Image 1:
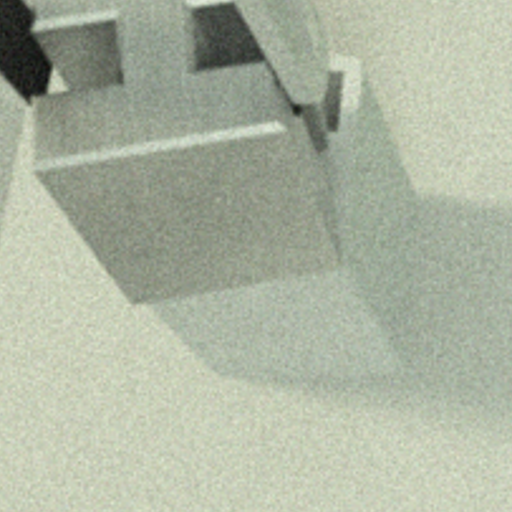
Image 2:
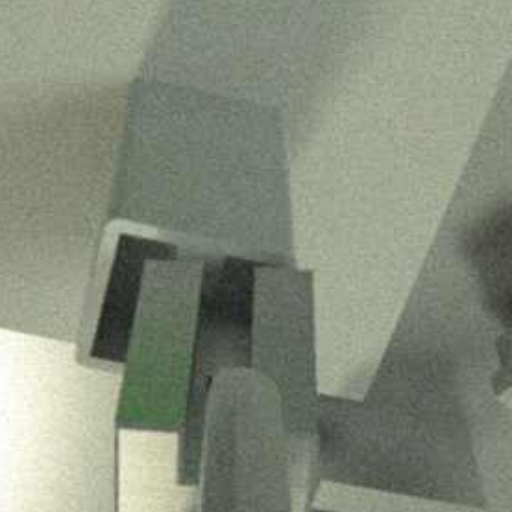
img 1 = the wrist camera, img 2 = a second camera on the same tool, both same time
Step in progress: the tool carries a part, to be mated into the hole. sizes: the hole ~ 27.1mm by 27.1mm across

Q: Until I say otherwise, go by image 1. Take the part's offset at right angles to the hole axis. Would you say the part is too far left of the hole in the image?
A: No

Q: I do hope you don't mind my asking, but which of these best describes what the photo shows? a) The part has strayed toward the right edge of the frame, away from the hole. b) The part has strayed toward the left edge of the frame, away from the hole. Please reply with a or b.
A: a

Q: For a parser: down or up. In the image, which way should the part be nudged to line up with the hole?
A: up

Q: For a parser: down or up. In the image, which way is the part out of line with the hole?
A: down

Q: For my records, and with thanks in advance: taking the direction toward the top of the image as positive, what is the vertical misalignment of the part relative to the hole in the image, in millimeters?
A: -7.2 mm

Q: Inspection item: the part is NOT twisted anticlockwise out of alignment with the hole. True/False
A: False

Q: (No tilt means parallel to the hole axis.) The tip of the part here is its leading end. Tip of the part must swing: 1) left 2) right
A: 2

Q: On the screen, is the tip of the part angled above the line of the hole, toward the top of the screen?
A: No

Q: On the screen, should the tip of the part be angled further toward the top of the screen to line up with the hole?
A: Yes

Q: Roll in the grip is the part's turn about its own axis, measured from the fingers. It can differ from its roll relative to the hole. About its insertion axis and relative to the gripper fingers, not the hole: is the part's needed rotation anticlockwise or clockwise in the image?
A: clockwise

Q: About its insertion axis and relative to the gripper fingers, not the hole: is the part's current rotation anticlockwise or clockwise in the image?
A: anticlockwise

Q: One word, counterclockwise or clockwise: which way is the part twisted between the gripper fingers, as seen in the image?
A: counterclockwise
